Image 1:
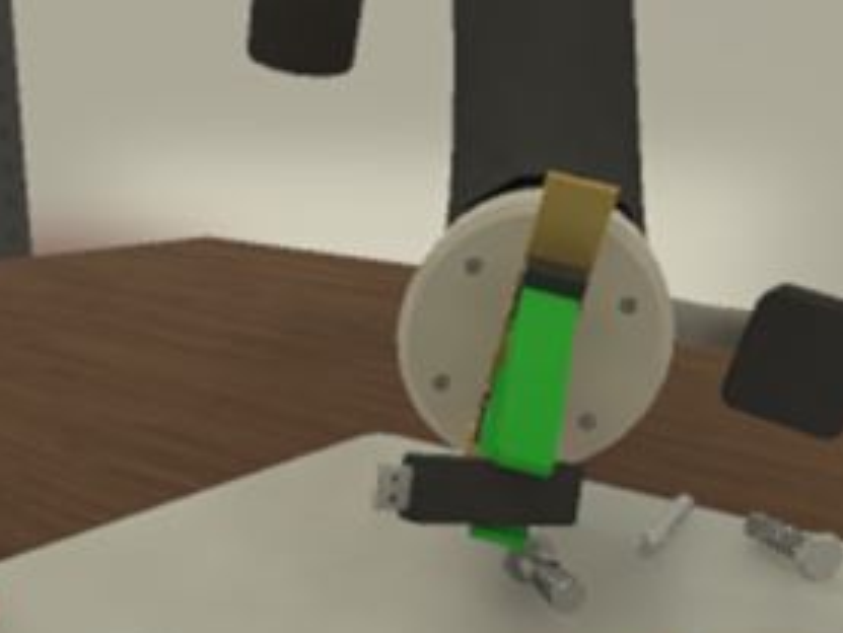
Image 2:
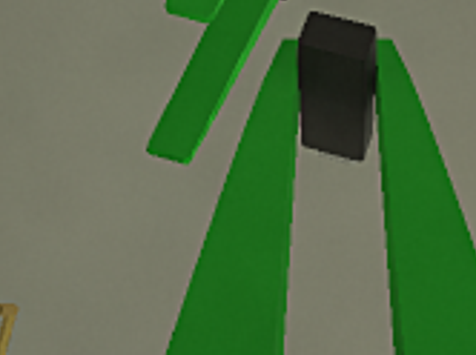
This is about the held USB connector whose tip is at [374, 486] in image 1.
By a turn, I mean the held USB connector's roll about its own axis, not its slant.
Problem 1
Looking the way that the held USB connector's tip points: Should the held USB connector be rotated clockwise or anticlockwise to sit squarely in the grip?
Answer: anticlockwise
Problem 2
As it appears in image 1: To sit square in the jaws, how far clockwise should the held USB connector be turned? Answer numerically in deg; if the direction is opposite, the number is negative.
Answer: 17.3
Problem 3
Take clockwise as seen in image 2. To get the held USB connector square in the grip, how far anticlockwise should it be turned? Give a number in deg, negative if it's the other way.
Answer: 17.3
